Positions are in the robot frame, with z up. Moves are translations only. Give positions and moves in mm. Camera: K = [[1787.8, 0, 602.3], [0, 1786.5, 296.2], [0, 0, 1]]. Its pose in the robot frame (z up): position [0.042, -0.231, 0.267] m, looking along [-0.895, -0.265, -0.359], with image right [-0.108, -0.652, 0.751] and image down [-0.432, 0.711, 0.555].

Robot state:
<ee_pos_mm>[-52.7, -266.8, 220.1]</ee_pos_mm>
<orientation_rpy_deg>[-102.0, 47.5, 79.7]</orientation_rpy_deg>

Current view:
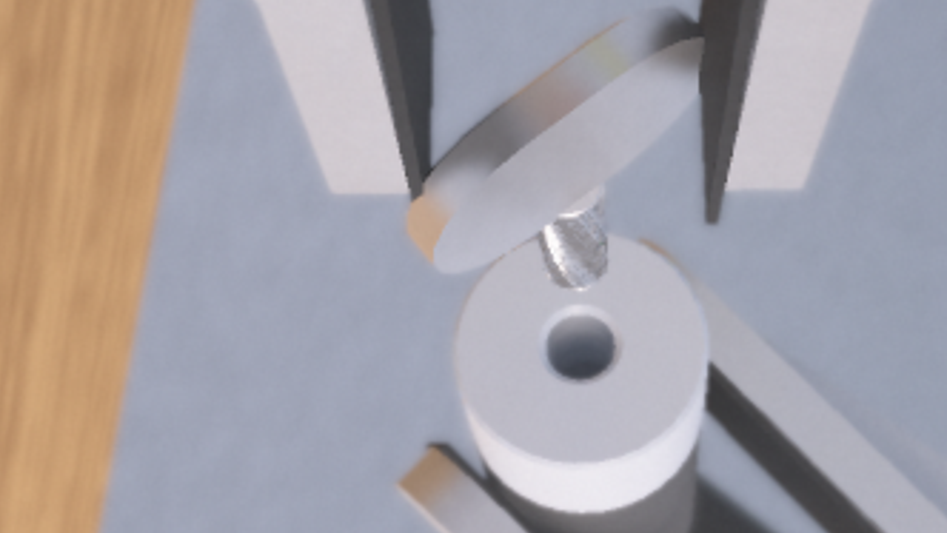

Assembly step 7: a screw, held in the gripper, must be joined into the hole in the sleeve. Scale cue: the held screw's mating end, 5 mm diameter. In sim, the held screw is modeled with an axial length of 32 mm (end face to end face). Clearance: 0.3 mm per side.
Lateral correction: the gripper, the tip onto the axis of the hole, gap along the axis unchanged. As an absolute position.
[-52.9, -264.5, 222.2]
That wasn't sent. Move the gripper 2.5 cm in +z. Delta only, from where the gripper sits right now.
[0.0, 0.0, 25.0]
